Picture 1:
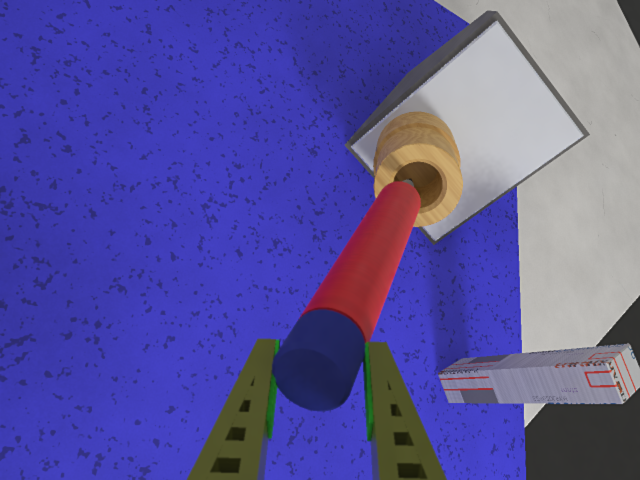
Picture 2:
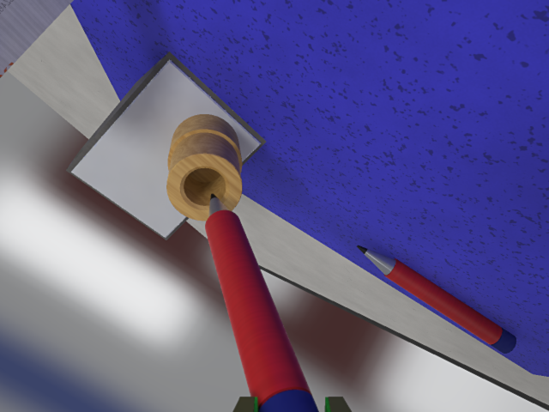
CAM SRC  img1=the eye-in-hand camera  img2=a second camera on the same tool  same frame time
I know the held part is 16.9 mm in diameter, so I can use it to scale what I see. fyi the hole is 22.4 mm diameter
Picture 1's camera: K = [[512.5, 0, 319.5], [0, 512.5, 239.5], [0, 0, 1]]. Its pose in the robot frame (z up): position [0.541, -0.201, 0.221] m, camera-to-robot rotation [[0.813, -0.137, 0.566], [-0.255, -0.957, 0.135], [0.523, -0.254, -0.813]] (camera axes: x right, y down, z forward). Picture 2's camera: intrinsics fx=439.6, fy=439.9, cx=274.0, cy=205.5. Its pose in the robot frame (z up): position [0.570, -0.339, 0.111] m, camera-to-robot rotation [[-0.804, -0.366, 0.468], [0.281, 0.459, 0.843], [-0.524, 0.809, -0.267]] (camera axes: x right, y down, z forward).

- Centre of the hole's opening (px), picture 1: (417, 186)
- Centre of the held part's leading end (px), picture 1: (410, 180)
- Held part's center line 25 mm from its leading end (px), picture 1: (401, 197)
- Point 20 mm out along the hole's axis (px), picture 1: (418, 202)
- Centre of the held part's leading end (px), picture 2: (212, 194)
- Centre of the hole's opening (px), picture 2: (204, 188)
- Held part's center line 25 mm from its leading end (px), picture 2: (220, 218)
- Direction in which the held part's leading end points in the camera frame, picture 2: [-0.27, -0.48, 0.83]
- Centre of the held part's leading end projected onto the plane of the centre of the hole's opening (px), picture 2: (212, 193)
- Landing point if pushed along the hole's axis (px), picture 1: (410, 179)

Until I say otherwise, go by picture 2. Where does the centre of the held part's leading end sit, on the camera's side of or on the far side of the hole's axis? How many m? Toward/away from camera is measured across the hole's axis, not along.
0.0030 m to the far side

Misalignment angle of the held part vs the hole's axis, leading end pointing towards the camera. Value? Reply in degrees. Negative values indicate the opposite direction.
1

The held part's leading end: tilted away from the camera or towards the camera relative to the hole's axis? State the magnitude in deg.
1° towards

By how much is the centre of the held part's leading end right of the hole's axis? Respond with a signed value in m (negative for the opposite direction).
0.0039

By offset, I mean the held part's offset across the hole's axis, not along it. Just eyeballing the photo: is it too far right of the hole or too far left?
It's too far right.

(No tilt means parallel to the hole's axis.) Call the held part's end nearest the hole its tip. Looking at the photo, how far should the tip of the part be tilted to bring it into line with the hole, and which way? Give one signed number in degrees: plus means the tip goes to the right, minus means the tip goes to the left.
8°

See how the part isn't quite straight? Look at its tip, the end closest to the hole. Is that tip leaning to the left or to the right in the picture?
Left

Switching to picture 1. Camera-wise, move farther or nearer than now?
Farther
